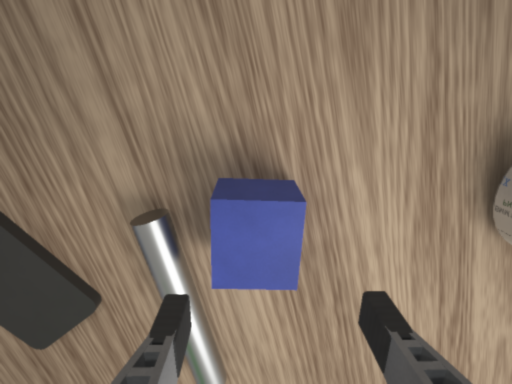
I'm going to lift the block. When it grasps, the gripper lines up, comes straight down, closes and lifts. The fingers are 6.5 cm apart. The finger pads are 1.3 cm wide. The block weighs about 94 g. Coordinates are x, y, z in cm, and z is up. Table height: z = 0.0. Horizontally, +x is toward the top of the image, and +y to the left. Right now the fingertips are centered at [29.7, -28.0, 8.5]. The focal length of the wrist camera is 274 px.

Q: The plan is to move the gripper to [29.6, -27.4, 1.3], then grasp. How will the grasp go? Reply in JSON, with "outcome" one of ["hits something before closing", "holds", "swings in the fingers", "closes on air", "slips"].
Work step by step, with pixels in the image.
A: Open fingertips: [204, 228] and [307, 227]
Their height above the table: 1.3 cm
Way in: clear.
The fingers overlap it by 2.6 cm from their tips.
Width at the pads: 4.8 cm
Once gripped, the pads press on it head-on.
Weight: about 94 g
Center of mass: [255, 231], 0.1 cm horizontally from the middle of where it's gripped
The pads can hold that.
Answer: {"outcome": "holds"}

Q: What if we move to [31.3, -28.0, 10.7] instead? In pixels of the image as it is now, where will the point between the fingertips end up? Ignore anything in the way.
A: [284, 323]

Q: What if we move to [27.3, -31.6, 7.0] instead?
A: [349, 327]

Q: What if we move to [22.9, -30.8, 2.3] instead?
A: [305, 323]

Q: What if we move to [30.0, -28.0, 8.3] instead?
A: [276, 302]

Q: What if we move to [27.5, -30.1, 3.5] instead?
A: [304, 277]

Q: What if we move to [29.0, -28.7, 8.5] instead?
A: [294, 324]
